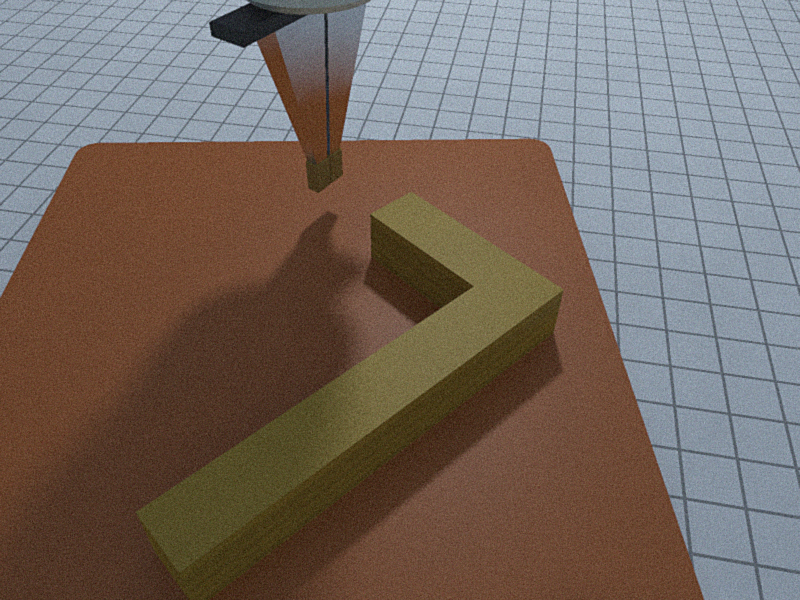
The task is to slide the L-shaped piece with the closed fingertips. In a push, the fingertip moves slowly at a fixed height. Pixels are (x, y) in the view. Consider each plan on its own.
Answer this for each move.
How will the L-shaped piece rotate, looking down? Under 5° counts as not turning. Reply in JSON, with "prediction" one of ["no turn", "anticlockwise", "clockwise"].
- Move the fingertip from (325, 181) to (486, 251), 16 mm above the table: {"prediction": "clockwise"}
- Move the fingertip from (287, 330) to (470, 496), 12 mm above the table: {"prediction": "anticlockwise"}
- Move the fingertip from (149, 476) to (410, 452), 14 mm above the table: {"prediction": "anticlockwise"}
